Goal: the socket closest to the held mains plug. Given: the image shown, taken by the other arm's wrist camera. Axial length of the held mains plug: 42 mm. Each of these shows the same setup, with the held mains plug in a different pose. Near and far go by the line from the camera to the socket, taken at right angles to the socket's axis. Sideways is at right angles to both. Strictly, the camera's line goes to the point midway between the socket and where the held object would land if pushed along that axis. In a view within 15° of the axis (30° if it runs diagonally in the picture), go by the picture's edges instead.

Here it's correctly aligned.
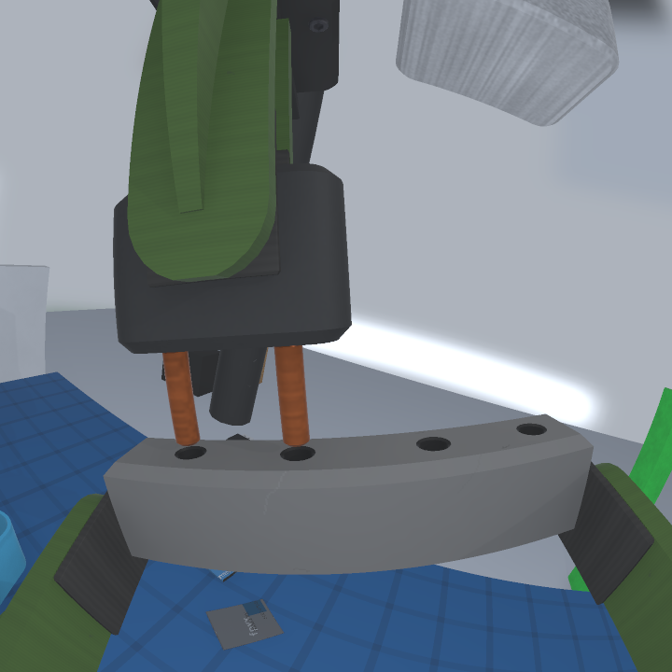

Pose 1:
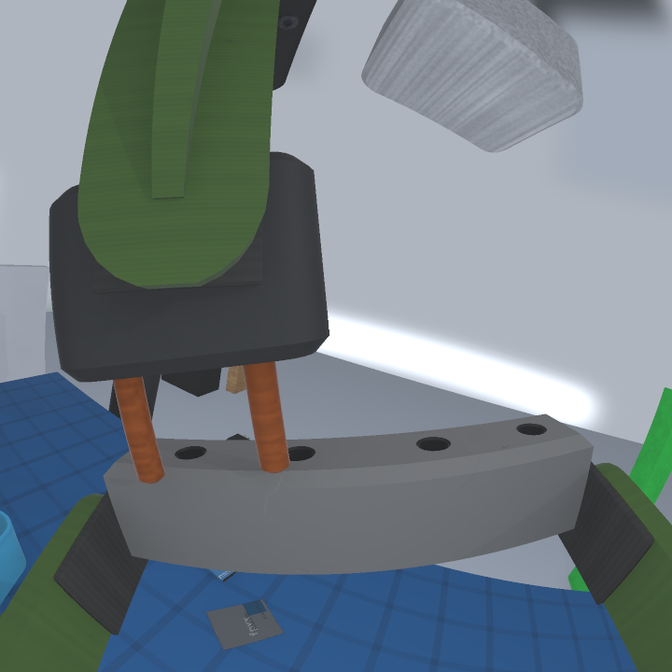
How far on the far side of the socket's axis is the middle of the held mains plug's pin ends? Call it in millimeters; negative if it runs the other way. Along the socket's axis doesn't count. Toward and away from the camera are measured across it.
-7.4
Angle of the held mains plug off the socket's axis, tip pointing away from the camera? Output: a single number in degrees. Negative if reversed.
0
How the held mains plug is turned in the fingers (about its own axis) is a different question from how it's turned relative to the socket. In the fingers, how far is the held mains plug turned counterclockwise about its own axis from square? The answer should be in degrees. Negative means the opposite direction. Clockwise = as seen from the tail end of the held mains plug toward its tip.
-7
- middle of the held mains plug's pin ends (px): [211, 474]
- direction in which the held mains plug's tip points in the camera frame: [0.10, 0.99, 0.12]
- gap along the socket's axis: 0.6 mm

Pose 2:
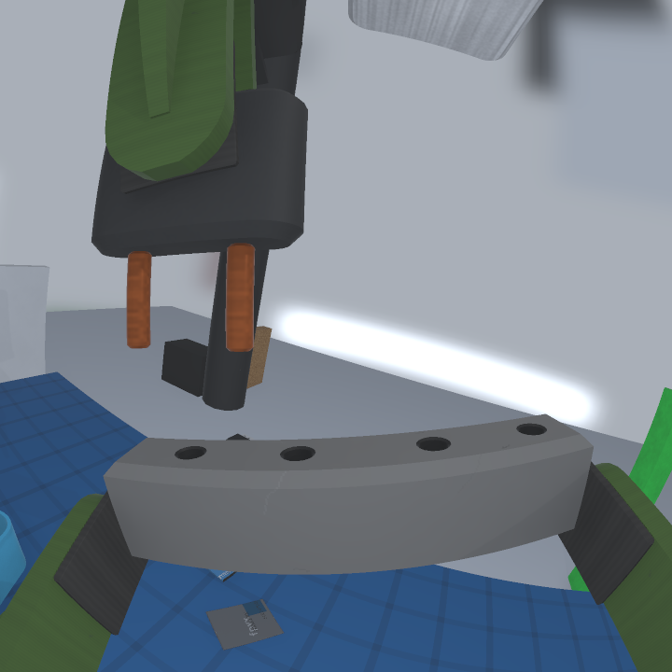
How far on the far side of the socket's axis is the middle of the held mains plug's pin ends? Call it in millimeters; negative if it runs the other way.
3.2
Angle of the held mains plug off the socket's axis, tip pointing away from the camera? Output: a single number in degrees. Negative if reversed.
-1
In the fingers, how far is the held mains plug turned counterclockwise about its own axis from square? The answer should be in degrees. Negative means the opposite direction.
-4
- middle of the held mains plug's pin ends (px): [185, 349]
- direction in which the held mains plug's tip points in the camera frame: [-0.01, 1.00, 0.06]
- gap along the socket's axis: 18.1 mm
